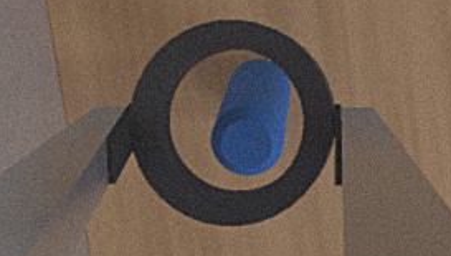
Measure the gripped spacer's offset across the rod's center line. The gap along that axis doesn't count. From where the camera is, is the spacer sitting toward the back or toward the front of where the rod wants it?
front
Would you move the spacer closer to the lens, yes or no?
No
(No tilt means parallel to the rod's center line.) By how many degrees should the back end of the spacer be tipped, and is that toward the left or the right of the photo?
7°, toward the right.
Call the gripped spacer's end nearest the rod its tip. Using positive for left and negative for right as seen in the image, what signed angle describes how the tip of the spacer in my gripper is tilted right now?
-7°
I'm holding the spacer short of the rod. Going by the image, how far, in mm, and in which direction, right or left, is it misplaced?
2 mm, left
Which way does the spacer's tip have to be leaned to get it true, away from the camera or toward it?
Toward
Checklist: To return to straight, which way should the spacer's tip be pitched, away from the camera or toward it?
The tip should be pitched 14° toward the camera.
